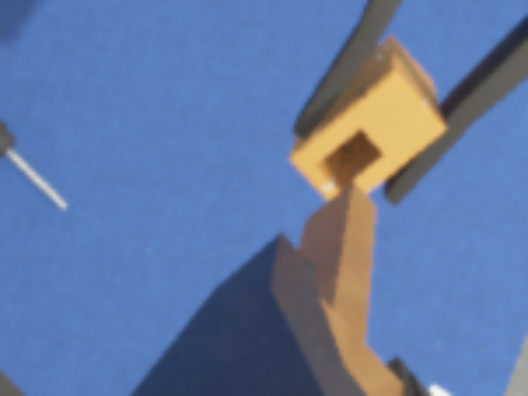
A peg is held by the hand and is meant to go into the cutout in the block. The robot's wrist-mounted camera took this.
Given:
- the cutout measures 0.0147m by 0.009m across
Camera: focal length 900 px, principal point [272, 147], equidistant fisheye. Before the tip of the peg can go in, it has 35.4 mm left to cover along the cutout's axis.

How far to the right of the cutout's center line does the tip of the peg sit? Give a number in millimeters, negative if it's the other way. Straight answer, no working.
-0.3
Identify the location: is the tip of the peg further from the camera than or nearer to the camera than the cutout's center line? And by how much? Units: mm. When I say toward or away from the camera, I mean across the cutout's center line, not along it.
0.8 mm further
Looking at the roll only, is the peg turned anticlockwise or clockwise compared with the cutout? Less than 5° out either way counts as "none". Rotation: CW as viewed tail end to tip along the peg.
none
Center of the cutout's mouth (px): [349, 160]
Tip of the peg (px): [340, 212]
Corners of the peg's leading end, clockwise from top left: [305, 218], [353, 180], [376, 206], [328, 243]
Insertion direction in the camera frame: [0.12, -0.27, 0.96]
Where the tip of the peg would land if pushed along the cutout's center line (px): [347, 163]
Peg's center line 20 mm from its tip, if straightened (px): [335, 249]
